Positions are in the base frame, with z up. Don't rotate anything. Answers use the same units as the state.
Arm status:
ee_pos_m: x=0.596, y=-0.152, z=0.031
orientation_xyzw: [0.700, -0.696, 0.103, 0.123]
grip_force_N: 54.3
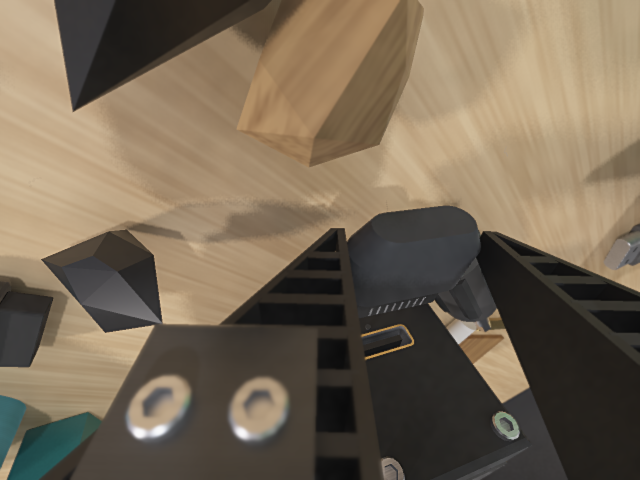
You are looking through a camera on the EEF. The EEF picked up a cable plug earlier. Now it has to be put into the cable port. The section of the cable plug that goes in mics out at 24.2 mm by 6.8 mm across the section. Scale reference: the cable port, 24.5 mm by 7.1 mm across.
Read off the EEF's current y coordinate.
-0.152 m
